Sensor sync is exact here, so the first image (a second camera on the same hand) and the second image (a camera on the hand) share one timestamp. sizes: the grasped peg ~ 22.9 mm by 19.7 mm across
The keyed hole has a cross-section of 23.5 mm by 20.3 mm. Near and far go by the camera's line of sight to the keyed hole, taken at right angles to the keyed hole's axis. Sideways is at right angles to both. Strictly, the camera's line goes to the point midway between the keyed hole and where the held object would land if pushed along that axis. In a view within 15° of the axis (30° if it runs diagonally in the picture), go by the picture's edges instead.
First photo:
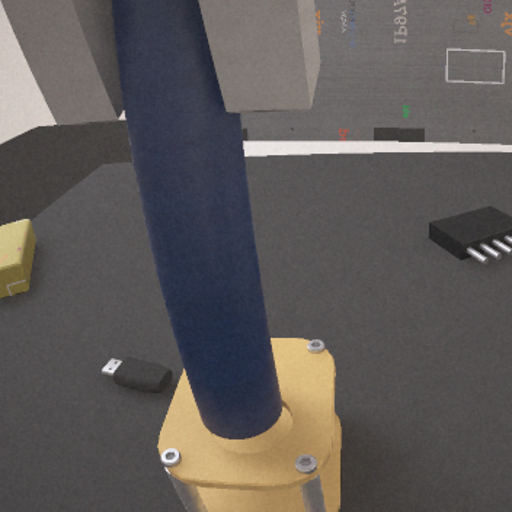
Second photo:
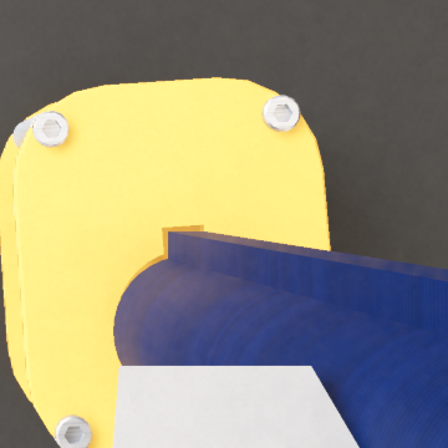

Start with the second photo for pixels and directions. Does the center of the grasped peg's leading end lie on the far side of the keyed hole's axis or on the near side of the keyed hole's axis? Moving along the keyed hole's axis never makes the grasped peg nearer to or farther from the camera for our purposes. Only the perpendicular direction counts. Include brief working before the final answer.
The second photo: tip at (186, 330), keyed hole at (190, 324)
The first photo: tip at (242, 411), keyed hole at (251, 421)
Let g be the gap along the axis, d the offset away from the second photo's camera, and s the offset downward in the second photo
s ≈ 0.9 mm
In the second photo it looks -0.2 mm out along the axis: 0.26 g + 0.96 d - 0.01 s = -0.2
In the first photo it looks 2.8 mm out along the axis: 0.69 g - 0.55 d - 0.47 s = 2.8
Solving: g = 3.7 mm, d = -1.2 mm
Answer: near side

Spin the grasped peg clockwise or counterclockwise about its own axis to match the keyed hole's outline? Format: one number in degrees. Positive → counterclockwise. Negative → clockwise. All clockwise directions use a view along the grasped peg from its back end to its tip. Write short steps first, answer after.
Across its tip, its midline runs from (185, 251) to (187, 410)
Matched to the keyed hole, that would run from (180, 251) to (192, 409)
So it's rolled about 4° clockwise
Answer: 4

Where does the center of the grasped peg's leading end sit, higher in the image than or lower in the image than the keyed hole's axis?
lower

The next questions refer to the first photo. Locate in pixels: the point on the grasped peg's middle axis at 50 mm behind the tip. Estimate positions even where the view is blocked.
(198, 218)

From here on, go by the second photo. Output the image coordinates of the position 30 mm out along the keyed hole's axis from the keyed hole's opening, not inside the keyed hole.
(257, 356)

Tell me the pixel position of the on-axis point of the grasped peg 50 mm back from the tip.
(321, 398)

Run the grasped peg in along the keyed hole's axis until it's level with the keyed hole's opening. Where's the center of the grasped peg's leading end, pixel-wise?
(179, 327)

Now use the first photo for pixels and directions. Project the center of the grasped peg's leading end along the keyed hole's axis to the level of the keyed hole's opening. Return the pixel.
(245, 421)

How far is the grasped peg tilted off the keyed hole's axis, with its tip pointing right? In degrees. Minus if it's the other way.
0

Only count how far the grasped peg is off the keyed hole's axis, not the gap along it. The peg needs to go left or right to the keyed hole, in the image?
Right
